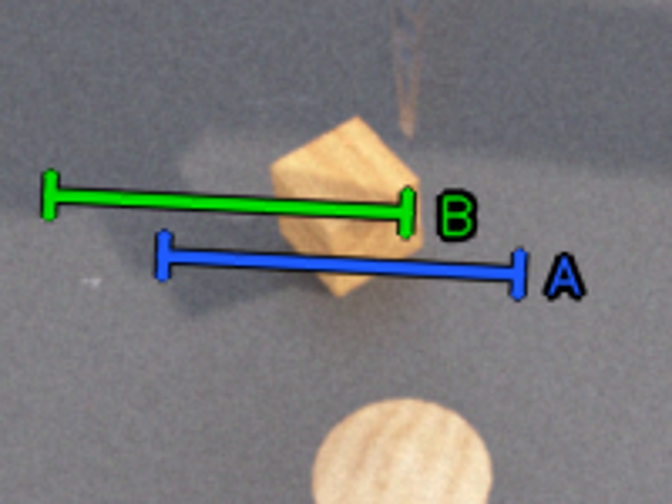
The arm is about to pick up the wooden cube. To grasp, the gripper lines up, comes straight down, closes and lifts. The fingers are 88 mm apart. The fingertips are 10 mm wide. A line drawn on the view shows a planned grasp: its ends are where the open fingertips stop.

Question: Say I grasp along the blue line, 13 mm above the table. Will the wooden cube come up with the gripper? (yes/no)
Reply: no
